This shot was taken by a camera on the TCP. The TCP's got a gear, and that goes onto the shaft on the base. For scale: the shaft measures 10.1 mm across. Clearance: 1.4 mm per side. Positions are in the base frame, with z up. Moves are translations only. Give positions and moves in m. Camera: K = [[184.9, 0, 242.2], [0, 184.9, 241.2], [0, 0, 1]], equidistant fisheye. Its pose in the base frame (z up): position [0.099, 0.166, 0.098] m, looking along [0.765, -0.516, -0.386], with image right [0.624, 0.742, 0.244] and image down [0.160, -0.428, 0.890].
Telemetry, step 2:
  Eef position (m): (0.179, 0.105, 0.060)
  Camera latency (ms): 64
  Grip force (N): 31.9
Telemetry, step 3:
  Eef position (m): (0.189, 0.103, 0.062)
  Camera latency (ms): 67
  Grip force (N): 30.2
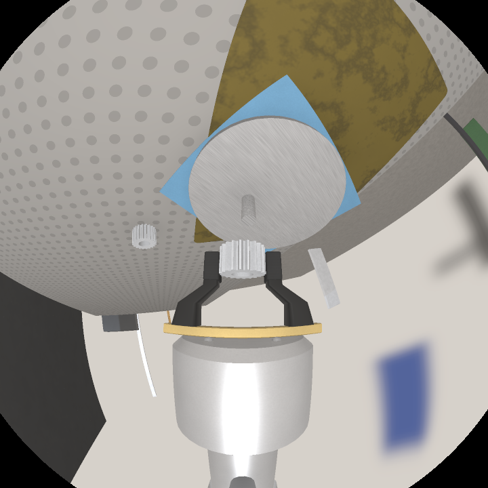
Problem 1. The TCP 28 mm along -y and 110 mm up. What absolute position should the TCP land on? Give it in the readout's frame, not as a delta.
(0.189, 0.075, 0.172)

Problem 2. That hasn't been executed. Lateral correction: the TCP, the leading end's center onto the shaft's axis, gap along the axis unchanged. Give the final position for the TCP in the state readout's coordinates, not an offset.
(0.190, 0.108, 0.062)

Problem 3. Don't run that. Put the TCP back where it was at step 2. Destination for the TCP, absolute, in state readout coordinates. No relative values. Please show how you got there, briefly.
Now at (0.189, 0.103, 0.062)
Move by (-0.010, 0.002, -0.002)
x: 0.189 - 0.010 = 0.179
y: 0.103 + 0.002 = 0.105
z: 0.062 - 0.002 = 0.060
Answer: (0.179, 0.105, 0.060)
